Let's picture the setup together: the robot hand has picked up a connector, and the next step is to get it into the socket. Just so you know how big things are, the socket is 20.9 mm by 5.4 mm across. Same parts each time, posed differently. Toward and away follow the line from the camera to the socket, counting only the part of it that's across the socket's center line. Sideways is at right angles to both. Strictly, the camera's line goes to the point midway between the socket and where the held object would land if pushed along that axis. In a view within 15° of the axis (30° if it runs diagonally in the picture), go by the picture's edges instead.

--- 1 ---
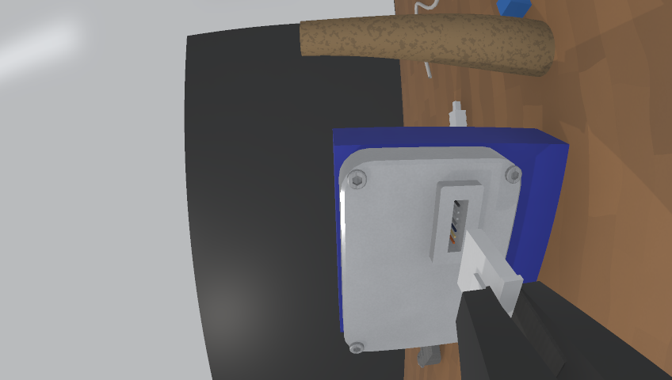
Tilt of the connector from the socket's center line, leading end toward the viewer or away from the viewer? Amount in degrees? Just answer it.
0 degrees
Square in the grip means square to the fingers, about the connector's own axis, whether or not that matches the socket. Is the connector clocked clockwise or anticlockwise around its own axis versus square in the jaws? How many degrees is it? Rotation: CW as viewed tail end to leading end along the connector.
0 degrees
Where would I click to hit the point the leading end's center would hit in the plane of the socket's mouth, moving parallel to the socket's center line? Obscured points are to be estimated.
(454, 233)
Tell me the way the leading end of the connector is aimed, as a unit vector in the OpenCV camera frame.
[-0.03, -0.39, 0.92]

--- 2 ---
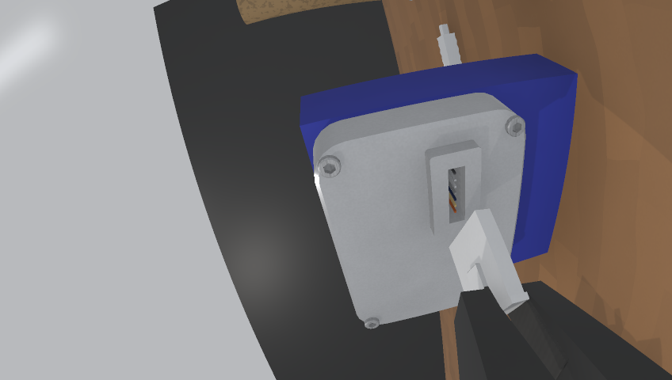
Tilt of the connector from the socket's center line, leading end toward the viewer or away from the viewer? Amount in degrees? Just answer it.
toward, 18 degrees
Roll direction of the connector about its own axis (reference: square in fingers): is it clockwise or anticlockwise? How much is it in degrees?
clockwise, 6 degrees
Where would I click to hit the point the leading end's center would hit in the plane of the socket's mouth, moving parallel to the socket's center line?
(457, 209)
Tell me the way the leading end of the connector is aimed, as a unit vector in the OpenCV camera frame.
[-0.15, -0.79, 0.59]

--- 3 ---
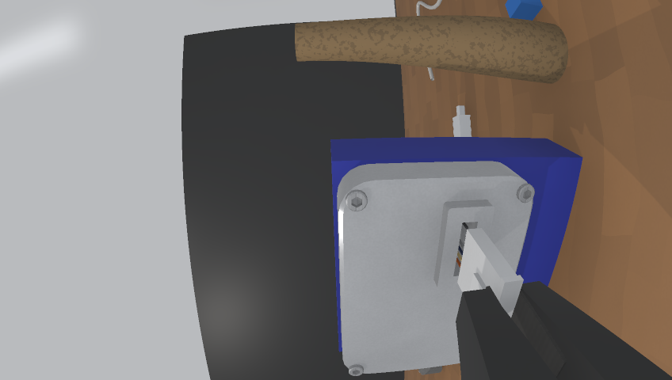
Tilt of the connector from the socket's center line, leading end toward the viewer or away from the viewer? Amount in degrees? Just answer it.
0 degrees
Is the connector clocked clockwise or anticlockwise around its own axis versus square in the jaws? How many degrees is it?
0 degrees
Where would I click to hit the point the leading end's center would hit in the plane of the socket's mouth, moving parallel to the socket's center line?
(465, 250)
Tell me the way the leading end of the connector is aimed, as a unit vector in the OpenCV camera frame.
[-0.03, -0.40, 0.92]

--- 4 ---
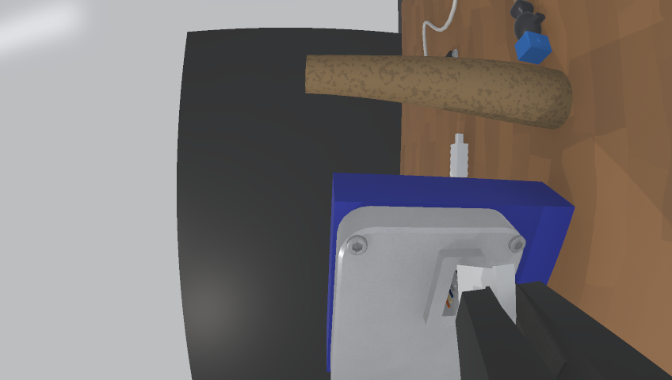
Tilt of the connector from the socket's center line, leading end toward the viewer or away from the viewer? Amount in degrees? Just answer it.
away, 28 degrees
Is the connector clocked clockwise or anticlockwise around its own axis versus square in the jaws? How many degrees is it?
anticlockwise, 1 degree
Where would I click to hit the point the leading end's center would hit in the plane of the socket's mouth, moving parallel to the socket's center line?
(459, 283)
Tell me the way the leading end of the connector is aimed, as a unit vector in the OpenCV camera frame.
[-0.04, 0.15, 0.99]

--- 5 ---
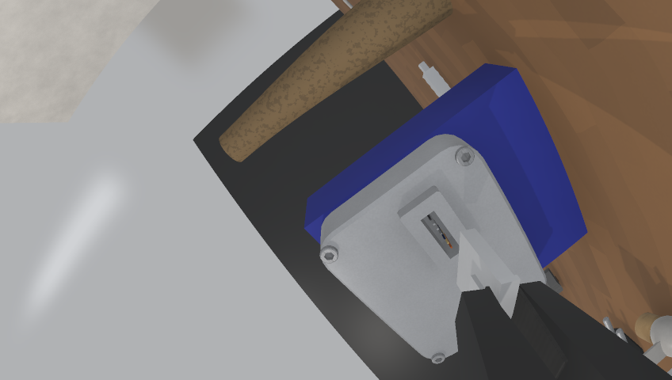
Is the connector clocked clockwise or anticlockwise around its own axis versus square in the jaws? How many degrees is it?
anticlockwise, 5 degrees
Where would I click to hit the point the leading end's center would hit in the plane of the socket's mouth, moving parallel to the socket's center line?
(453, 237)
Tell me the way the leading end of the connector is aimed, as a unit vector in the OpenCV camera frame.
[-0.08, -0.39, 0.92]

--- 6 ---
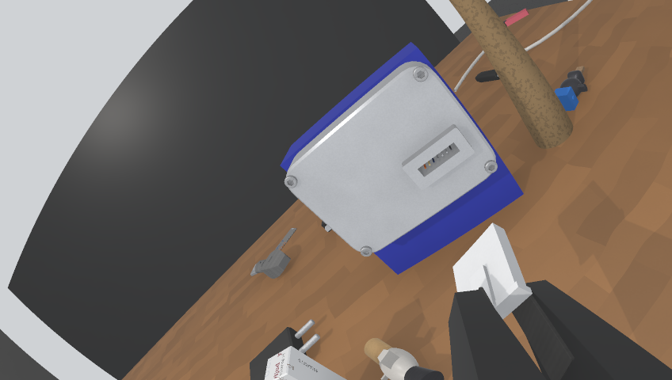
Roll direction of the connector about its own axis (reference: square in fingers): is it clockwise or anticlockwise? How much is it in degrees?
clockwise, 27 degrees
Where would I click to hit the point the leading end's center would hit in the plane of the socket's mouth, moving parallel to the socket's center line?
(445, 165)
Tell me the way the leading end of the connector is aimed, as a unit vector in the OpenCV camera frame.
[0.13, -0.52, 0.85]

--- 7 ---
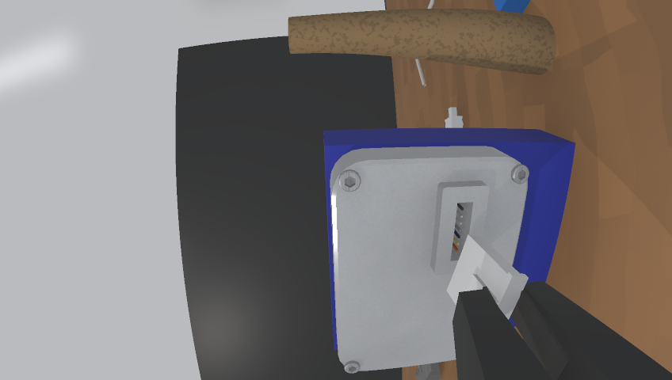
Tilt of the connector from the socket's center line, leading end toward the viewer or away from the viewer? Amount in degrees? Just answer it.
away, 2 degrees
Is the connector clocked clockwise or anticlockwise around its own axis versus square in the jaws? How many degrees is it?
clockwise, 15 degrees
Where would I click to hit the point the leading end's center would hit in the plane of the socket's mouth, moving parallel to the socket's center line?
(458, 256)
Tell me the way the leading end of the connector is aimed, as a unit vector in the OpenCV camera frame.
[-0.07, -0.29, 0.95]

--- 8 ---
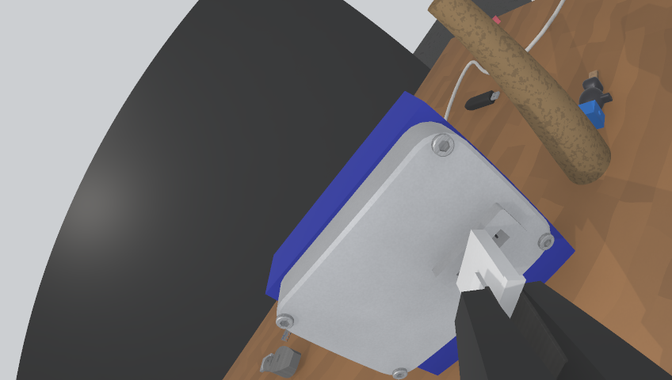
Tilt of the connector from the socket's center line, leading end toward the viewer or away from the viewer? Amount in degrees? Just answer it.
away, 2 degrees
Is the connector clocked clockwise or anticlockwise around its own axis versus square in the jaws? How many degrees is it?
clockwise, 5 degrees
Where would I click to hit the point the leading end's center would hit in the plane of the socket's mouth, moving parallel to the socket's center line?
(469, 256)
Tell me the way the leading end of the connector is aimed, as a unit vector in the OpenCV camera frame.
[0.00, -0.38, 0.92]
